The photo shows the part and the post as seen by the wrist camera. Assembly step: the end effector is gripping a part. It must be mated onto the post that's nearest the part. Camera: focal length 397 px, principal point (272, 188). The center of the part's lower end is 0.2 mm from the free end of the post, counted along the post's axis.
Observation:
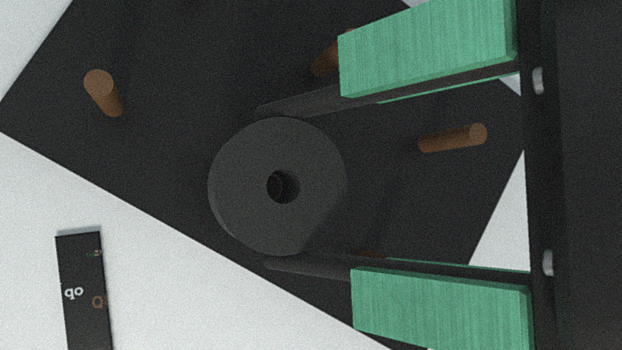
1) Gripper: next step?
It's lined up and straight, so guide it straight on.
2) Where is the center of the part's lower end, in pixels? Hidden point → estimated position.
(267, 187)
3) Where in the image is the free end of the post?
(268, 187)
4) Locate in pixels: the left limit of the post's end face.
(256, 187)
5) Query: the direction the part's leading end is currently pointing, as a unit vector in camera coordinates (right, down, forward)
[-0.25, 0.01, 0.97]
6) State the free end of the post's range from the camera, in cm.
15.3 cm
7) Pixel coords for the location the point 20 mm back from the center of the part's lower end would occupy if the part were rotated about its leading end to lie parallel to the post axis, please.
(282, 186)
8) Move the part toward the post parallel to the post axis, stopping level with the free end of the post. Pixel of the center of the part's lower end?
(267, 187)
